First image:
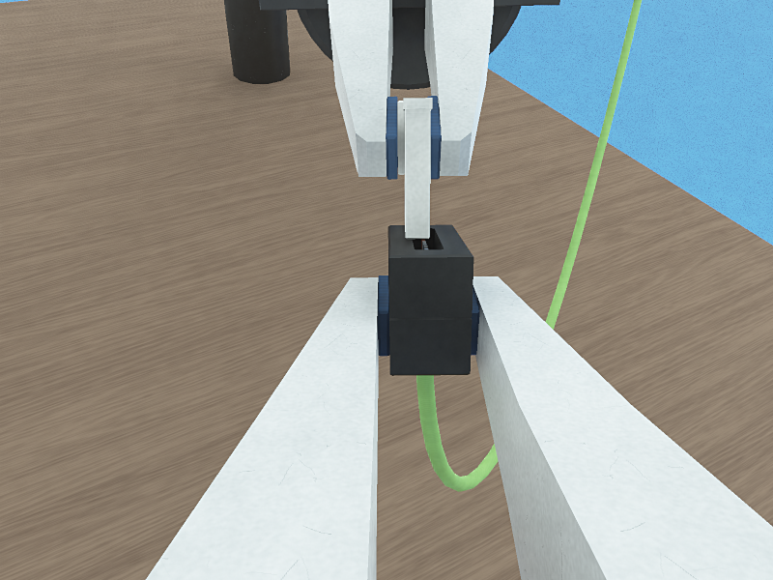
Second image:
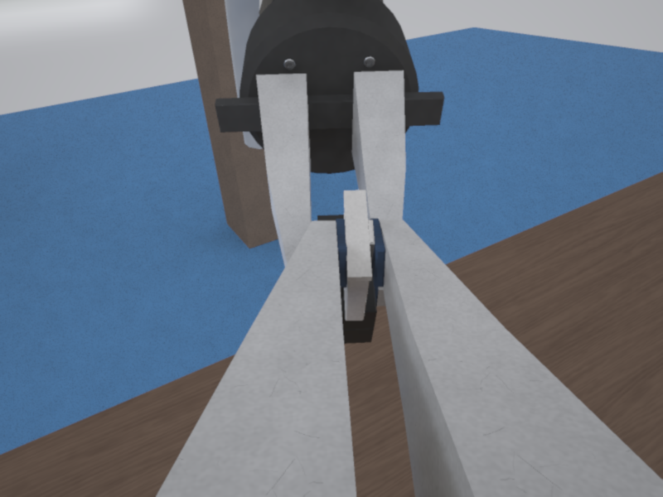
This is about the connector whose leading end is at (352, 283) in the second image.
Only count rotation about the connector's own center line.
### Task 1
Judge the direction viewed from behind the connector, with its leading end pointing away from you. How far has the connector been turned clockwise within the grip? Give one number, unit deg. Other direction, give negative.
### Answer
-0.4

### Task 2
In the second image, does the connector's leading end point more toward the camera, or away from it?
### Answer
Away
